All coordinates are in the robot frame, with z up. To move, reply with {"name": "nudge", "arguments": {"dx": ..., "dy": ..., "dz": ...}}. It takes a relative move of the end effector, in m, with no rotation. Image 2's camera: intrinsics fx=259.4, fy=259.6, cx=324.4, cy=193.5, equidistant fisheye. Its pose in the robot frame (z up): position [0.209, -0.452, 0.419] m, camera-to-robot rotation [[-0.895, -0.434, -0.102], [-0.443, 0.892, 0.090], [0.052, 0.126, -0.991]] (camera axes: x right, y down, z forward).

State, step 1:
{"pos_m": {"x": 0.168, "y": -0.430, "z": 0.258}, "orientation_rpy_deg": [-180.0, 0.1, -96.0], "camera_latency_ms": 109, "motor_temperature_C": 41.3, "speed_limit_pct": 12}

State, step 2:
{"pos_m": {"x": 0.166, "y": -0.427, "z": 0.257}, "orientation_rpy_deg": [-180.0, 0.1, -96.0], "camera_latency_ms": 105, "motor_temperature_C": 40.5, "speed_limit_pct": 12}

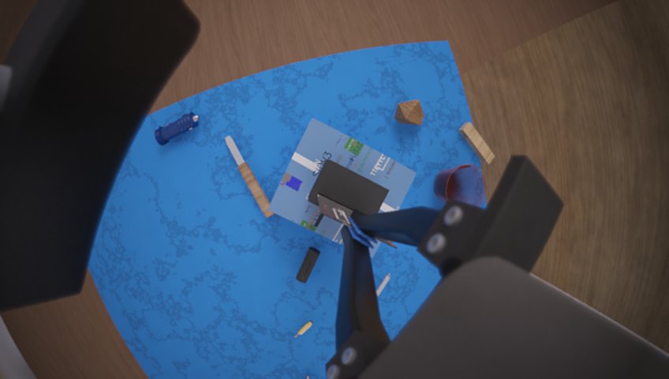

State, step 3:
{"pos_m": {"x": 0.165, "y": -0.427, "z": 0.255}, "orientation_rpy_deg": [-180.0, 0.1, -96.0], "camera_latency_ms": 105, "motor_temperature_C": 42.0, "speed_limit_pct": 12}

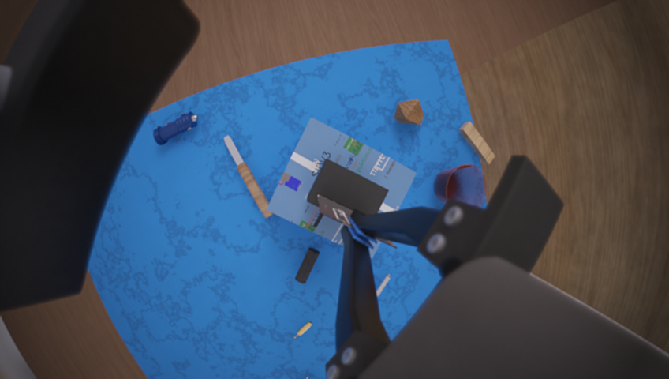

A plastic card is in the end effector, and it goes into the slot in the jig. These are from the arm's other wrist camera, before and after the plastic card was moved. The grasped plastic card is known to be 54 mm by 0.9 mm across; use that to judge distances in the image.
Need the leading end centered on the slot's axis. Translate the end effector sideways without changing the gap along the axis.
{"name": "nudge", "arguments": {"dx": 0.000, "dy": 0.000, "dz": 0.000}}
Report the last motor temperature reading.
42.0 C
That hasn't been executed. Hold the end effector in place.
{"name": "nudge", "arguments": {"dx": 0.000, "dy": 0.000, "dz": 0.000}}
